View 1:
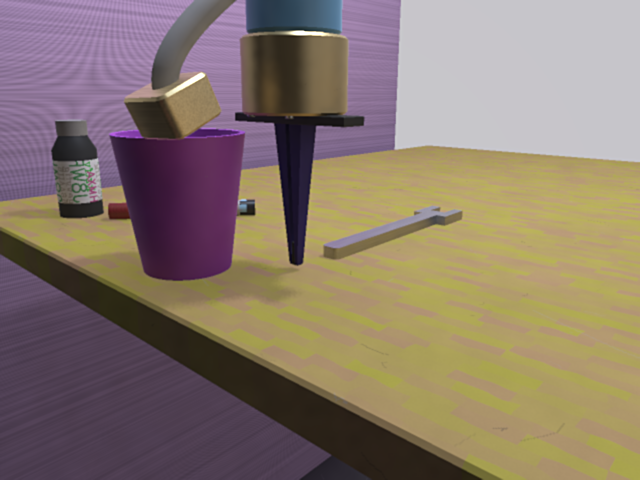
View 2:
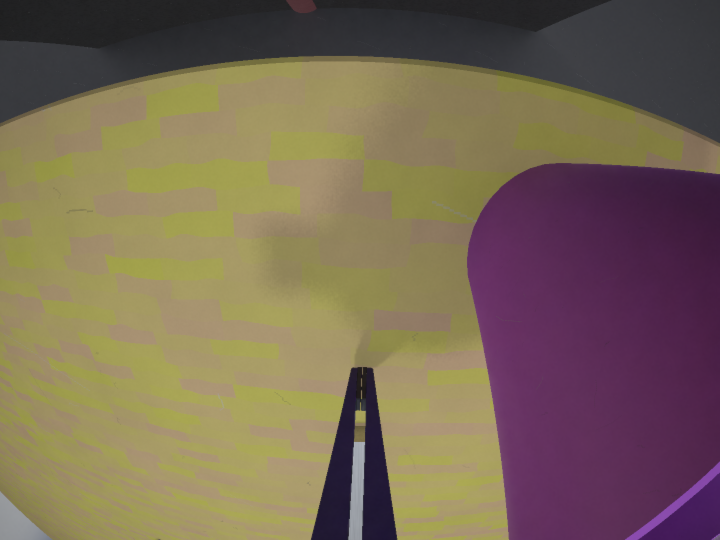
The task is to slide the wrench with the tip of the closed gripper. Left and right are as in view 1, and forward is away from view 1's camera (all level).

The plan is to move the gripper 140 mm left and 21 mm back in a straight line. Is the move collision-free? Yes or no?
No
